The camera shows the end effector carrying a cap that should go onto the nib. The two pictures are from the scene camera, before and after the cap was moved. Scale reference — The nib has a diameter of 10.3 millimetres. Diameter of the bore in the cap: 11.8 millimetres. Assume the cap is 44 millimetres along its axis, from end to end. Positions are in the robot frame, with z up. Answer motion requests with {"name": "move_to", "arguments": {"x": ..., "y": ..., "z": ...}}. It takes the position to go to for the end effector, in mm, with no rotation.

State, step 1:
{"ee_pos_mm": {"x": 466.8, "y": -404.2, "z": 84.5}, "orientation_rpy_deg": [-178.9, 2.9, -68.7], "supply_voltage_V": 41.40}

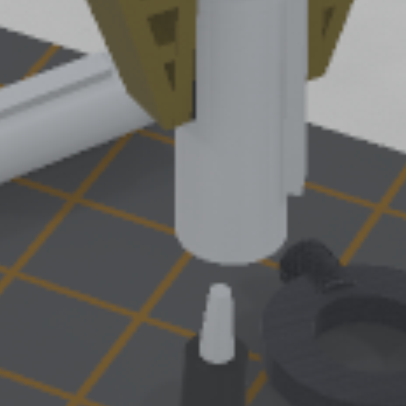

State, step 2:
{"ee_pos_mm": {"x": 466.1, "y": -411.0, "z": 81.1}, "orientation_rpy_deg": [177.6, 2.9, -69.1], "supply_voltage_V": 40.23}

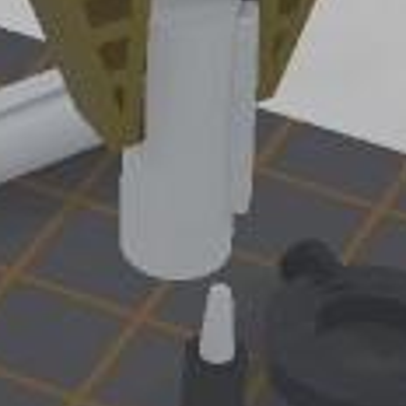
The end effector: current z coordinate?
81.1
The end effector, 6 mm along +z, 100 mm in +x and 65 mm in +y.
{"name": "move_to", "arguments": {"x": 566.1, "y": -346.0, "z": 87.1}}
